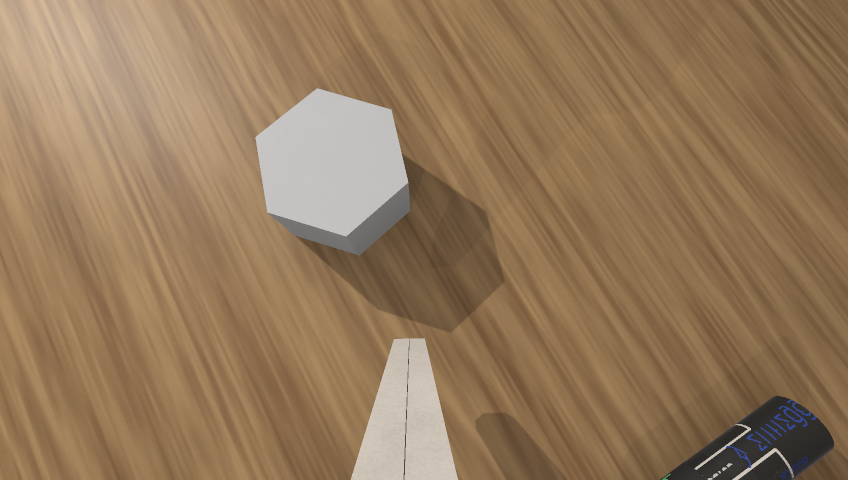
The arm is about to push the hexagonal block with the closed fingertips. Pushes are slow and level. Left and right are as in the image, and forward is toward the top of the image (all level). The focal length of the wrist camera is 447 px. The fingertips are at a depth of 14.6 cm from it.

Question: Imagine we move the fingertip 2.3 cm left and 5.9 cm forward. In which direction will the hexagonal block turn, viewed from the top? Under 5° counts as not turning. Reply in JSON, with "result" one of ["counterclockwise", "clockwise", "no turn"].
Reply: {"result": "no turn"}

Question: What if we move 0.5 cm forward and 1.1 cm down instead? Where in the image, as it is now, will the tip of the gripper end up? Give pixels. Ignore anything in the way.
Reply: (410, 331)

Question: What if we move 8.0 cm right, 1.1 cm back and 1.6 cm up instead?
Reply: (685, 386)

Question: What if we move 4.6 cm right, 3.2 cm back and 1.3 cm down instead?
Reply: (546, 442)
